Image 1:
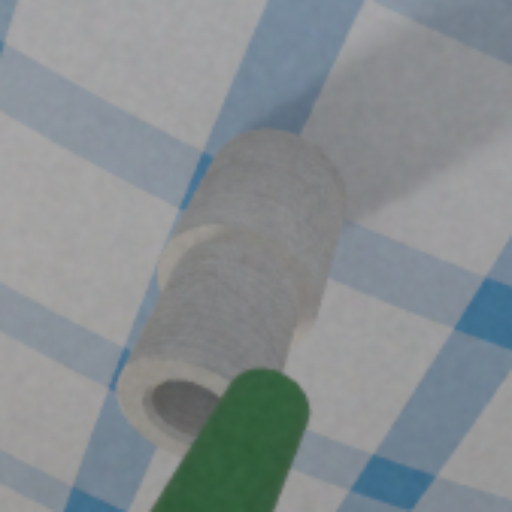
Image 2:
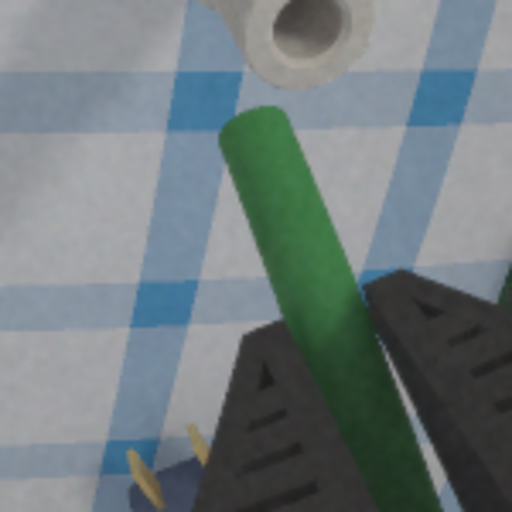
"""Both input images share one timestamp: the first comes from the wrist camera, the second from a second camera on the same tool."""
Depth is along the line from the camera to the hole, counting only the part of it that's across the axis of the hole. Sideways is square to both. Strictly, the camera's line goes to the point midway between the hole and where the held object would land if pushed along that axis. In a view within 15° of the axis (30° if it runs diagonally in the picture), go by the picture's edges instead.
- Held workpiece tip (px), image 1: (267, 406)
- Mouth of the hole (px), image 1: (188, 414)
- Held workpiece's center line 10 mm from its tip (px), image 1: (243, 453)
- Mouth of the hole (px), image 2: (310, 29)
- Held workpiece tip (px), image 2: (252, 129)
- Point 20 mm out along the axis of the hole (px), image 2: (380, 134)
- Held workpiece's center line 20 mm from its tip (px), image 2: (316, 290)
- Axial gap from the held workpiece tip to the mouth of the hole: 3.9 mm
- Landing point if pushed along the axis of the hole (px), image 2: (242, 109)
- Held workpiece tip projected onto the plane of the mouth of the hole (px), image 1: (275, 379)
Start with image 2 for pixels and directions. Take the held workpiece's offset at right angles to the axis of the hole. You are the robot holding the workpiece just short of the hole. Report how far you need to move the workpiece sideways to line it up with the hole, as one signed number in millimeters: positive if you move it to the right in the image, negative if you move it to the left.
+10.7 mm
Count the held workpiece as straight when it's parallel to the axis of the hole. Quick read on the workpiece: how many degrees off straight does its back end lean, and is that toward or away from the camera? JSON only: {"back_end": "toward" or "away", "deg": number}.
{"back_end": "away", "deg": 19}
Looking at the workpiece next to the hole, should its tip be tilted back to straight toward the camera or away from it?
Its tip should be tilted back away from the camera.
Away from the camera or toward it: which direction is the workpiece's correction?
Toward the camera.
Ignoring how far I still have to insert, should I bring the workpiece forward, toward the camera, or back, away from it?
I should bring it forward.
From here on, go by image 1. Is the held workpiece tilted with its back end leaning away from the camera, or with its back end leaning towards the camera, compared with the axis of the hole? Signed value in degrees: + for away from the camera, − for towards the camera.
-19
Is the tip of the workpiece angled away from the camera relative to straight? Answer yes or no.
yes
